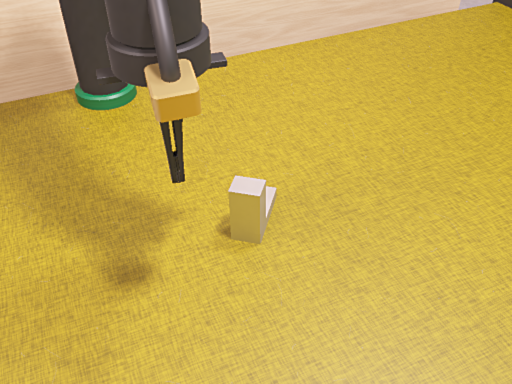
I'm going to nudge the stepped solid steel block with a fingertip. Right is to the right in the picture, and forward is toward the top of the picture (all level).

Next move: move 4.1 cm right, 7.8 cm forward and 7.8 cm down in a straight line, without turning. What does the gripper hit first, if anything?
Nothing
